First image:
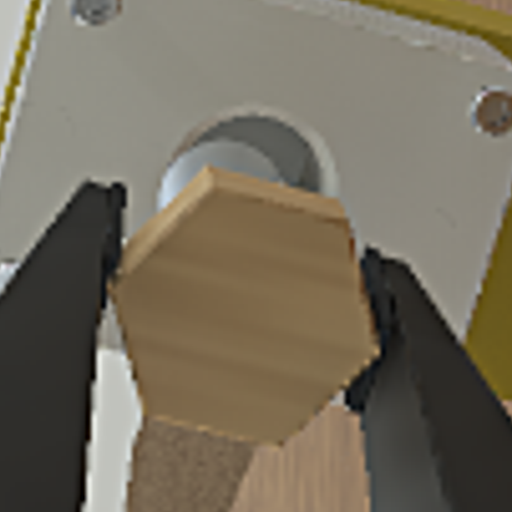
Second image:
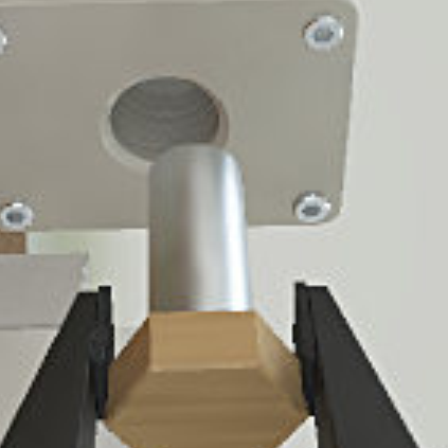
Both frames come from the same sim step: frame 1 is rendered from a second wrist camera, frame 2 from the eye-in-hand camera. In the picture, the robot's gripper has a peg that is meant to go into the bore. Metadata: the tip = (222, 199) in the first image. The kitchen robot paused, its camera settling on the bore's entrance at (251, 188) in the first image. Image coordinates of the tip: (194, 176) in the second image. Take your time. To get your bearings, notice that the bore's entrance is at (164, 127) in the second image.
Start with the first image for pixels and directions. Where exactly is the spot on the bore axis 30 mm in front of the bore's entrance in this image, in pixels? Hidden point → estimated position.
(275, 257)
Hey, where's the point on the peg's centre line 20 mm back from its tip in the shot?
(231, 245)
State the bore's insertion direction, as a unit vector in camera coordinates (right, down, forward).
[-0.15, -0.19, 0.97]
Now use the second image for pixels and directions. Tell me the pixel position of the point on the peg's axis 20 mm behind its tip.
(199, 271)
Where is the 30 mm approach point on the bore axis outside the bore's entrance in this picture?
(163, 263)
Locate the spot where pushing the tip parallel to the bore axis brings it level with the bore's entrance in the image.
(193, 128)
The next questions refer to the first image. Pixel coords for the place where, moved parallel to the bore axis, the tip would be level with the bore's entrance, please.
(215, 176)
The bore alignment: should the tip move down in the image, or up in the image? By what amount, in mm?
2 mm down
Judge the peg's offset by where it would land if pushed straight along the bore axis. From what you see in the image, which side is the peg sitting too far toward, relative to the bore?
The left
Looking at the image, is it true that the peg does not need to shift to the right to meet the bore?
No
